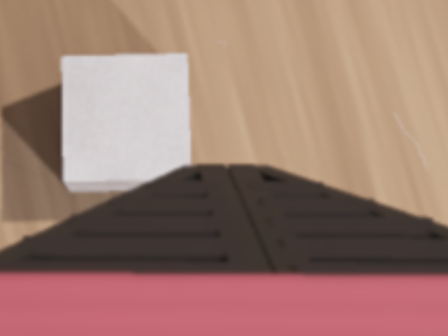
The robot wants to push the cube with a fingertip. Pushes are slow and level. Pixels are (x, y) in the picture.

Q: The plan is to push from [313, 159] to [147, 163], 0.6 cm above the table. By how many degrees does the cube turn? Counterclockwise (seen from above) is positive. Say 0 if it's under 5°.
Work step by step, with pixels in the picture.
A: In the picture, it goes mostly left.
The center of mass is at [125, 126].
The push's line passes below the center of mass.
Pushing left, below the center of mass, turns it clockwise.
Answer: -53
